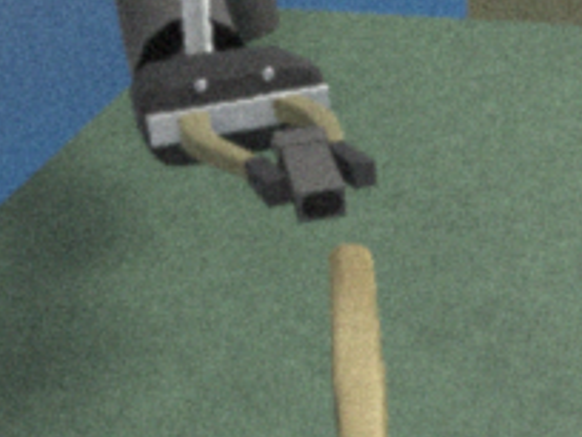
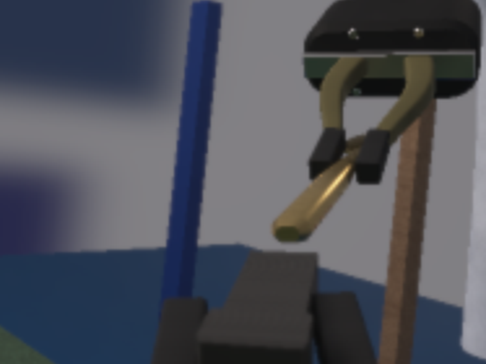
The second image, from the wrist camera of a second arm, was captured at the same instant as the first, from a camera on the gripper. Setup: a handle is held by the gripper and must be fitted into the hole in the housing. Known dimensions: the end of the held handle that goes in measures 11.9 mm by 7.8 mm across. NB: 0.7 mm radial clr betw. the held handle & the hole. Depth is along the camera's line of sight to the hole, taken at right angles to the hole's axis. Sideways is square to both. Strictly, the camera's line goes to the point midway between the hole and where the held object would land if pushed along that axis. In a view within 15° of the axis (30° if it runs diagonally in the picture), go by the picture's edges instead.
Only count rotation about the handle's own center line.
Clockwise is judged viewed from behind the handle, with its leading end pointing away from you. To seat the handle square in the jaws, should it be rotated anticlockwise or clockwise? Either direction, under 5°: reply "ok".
Anticlockwise
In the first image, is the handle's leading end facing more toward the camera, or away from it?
Away
